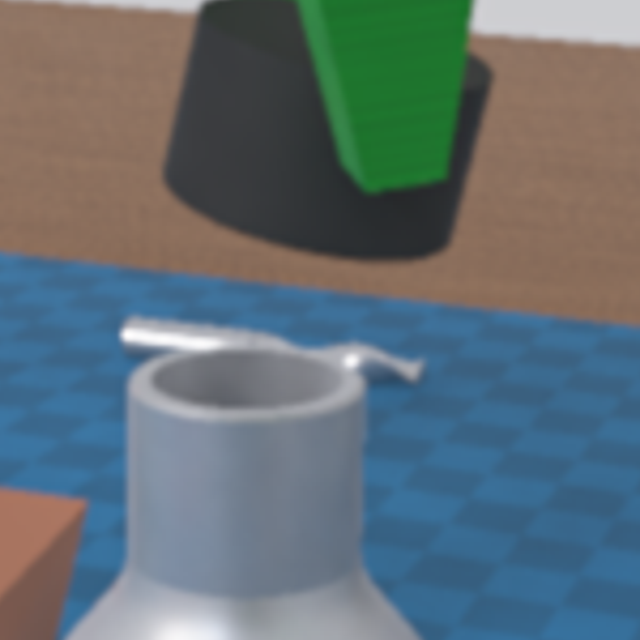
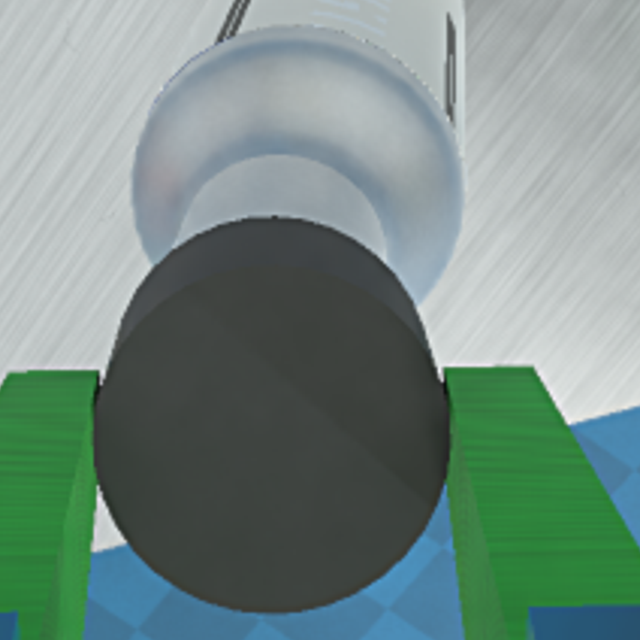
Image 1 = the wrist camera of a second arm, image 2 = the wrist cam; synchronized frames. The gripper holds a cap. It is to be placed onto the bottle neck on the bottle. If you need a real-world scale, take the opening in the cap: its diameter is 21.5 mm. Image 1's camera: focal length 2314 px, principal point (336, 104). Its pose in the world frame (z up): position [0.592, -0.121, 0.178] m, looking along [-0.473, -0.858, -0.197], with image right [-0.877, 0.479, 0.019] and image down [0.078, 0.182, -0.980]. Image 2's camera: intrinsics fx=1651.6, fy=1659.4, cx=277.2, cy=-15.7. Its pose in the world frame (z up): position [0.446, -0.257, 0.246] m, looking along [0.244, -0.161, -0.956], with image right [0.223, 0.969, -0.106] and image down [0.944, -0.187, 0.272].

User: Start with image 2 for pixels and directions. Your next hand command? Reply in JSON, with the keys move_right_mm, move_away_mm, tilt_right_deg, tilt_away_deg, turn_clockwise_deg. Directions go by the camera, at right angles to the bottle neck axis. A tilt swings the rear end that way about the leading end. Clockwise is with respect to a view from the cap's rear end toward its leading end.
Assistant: {"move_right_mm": -1.4, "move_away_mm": 4.6, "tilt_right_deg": -4, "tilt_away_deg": 12, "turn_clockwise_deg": 0}
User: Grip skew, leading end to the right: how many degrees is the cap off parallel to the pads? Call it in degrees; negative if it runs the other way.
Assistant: 0
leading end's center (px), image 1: (306, 207)
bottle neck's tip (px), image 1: (247, 378)
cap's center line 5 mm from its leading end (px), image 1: (320, 150)
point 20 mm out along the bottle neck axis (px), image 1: (250, 145)
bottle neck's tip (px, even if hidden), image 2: (264, 328)
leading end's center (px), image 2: (271, 372)
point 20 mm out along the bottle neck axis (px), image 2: (233, 454)
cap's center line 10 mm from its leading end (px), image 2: (271, 418)
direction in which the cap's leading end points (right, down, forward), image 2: [-0.01, -0.09, 1.00]
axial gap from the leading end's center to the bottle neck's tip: 15 mm
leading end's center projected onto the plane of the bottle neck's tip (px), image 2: (290, 284)
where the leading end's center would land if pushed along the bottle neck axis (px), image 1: (303, 383)
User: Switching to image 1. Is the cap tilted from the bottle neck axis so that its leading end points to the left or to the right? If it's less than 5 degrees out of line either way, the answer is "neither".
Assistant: left
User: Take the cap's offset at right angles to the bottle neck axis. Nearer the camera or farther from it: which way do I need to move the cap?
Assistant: Farther from it.
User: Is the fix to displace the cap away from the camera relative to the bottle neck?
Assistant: Yes
